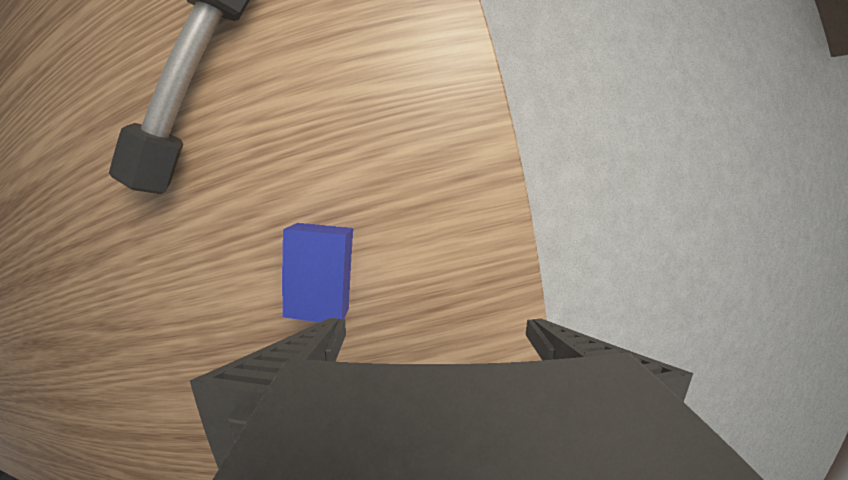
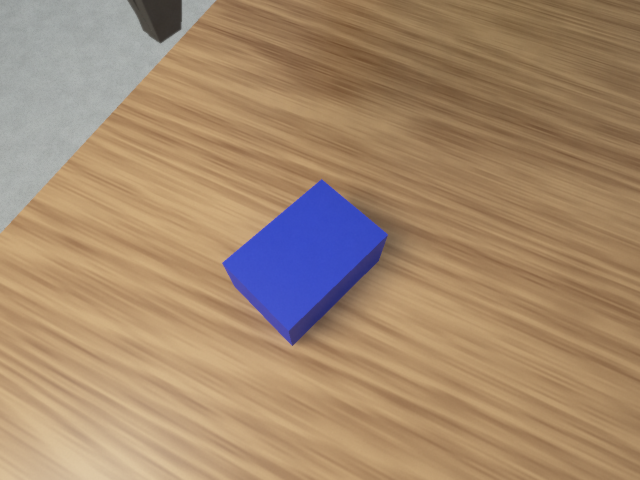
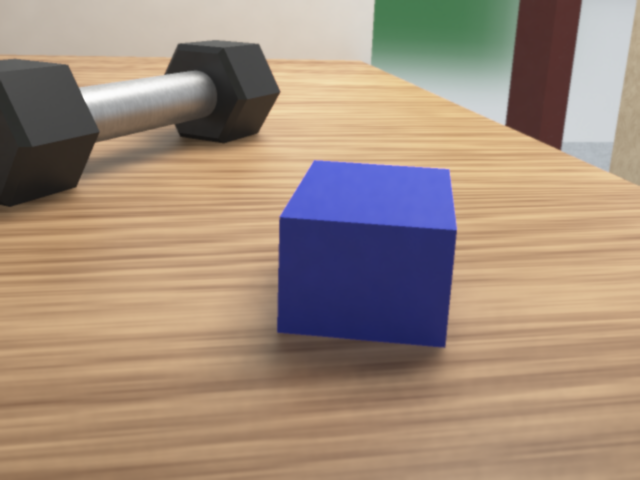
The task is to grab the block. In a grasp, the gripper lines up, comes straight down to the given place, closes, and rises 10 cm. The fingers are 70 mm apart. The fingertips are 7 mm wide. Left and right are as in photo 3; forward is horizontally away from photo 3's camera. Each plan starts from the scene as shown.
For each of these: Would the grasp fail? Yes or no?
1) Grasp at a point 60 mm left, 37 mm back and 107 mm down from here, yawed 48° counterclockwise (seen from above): Yes
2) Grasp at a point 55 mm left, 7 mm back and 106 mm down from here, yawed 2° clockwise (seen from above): Yes
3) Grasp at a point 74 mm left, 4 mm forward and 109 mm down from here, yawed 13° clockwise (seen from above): No
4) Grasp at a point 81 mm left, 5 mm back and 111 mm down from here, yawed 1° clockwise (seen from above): No
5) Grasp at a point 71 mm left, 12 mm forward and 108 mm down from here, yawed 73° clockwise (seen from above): Yes
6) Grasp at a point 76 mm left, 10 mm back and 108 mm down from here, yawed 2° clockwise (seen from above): No
